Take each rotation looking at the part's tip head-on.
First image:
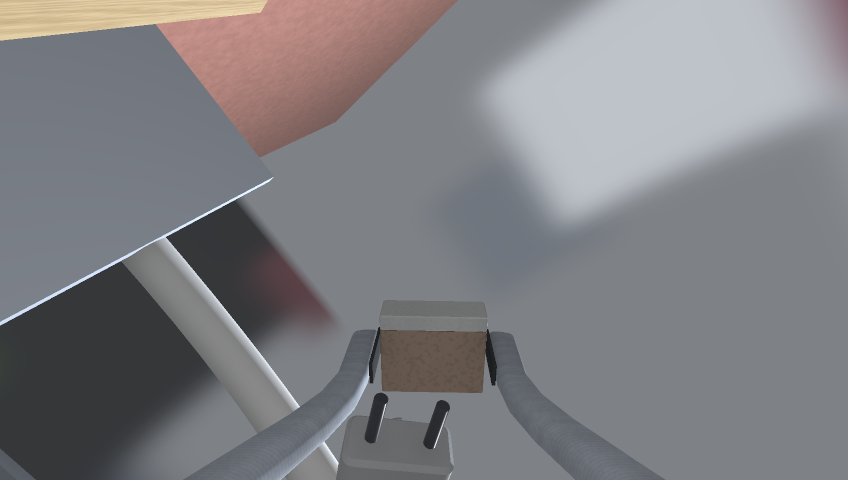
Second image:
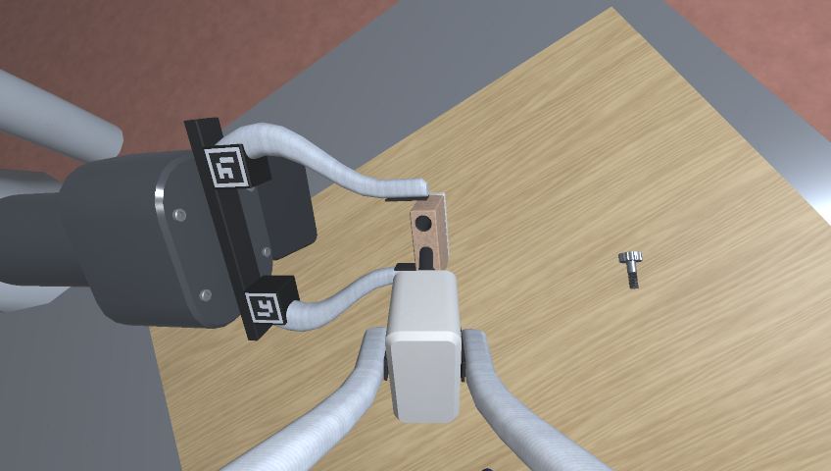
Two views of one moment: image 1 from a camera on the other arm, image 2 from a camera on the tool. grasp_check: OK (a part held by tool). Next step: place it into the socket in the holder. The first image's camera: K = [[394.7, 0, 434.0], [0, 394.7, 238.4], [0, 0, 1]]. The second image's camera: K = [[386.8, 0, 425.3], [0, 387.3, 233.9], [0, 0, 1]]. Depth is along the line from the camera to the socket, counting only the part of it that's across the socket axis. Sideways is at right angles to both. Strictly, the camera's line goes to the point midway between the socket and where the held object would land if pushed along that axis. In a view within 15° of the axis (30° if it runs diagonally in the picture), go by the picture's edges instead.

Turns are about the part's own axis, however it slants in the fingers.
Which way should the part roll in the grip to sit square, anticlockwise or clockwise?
Anticlockwise

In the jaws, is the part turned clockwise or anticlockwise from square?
Clockwise
